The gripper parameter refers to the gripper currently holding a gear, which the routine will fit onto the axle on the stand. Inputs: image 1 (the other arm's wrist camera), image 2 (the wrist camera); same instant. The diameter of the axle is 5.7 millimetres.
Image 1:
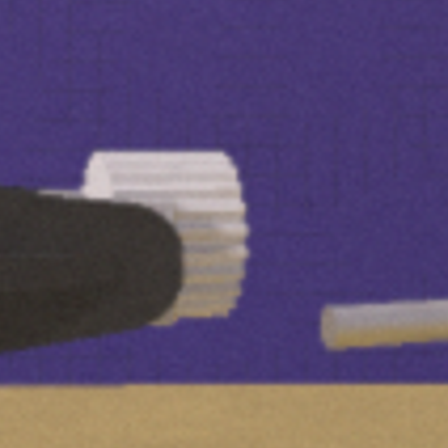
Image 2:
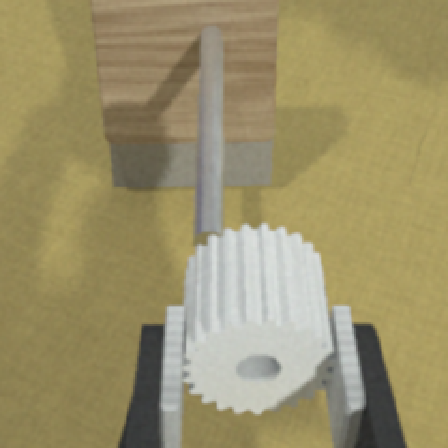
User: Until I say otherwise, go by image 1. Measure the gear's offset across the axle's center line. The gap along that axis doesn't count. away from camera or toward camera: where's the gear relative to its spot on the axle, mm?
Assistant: toward camera, 8 mm
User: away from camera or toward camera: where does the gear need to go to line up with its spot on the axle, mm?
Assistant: away from camera, 8 mm
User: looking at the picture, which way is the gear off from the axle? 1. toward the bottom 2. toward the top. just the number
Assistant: 2
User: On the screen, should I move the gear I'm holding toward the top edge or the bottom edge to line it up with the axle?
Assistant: bottom
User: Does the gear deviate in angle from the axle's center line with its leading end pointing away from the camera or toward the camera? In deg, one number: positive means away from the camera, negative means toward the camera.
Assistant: 0
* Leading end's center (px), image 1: [219, 233]
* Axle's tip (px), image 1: [328, 327]
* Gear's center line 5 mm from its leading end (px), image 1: [181, 234]
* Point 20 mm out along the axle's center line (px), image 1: [187, 337]
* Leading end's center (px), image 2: [253, 272]
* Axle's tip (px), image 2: [208, 242]
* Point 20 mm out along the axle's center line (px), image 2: [207, 345]
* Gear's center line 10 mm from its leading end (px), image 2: [256, 332]
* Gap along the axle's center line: 18 mm
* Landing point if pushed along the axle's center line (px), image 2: [249, 185]
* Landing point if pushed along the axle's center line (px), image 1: [349, 229]
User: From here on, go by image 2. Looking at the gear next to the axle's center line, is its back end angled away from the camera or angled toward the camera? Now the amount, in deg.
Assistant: 0°
